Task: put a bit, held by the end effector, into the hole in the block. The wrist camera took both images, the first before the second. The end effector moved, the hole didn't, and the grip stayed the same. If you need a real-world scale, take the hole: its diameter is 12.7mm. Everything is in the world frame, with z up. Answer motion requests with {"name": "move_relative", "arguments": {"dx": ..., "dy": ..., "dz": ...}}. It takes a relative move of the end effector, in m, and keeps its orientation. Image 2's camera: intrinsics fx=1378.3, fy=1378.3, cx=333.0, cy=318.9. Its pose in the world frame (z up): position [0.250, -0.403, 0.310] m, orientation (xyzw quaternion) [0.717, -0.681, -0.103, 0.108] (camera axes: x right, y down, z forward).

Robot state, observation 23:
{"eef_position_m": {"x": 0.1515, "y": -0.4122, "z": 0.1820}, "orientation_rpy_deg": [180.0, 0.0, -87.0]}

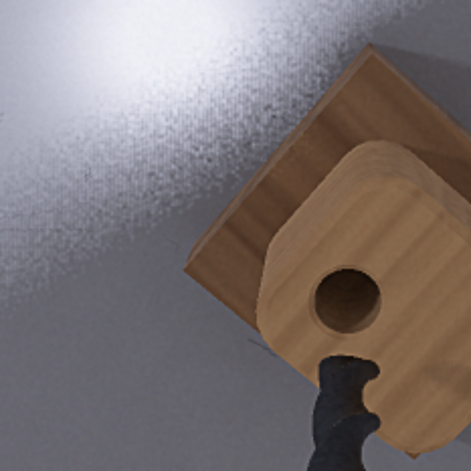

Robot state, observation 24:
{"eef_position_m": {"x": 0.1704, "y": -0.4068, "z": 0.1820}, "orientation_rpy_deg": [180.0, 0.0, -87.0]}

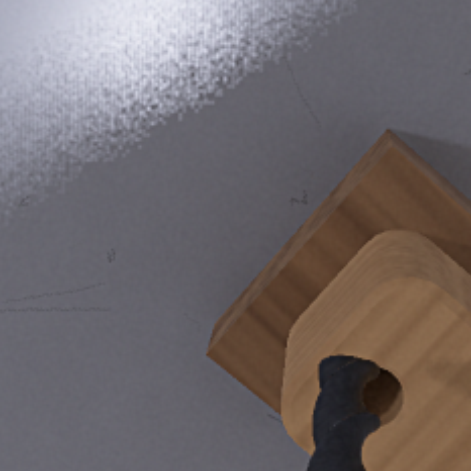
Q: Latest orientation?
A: [180.0, 0.0, -87.0]
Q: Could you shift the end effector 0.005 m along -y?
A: {"name": "move_relative", "arguments": {"dx": 0.0000, "dy": -0.0050, "dz": 0.0000}}
